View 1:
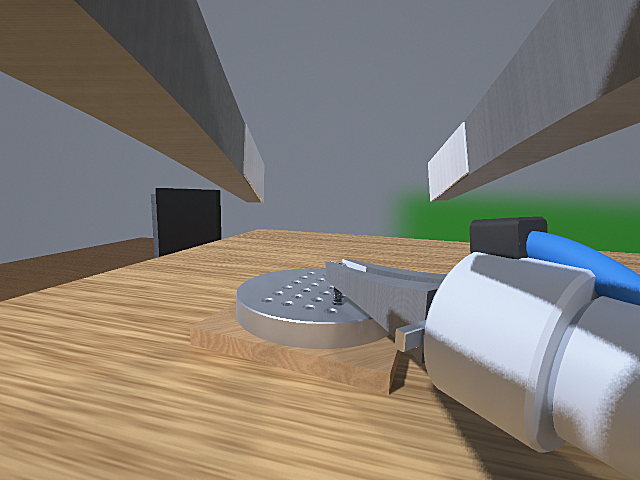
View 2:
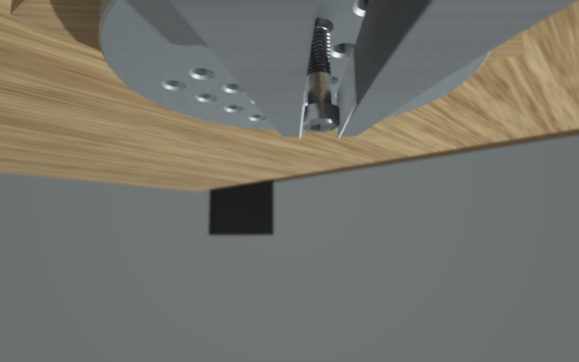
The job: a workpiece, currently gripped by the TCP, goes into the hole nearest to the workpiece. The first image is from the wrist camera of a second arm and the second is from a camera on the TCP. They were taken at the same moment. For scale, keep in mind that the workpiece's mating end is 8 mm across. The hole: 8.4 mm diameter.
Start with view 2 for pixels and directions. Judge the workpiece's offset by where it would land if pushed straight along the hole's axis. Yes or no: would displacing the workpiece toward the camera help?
Yes
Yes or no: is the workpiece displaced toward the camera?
No
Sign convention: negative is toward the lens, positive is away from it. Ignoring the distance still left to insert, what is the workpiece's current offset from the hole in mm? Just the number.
1.1
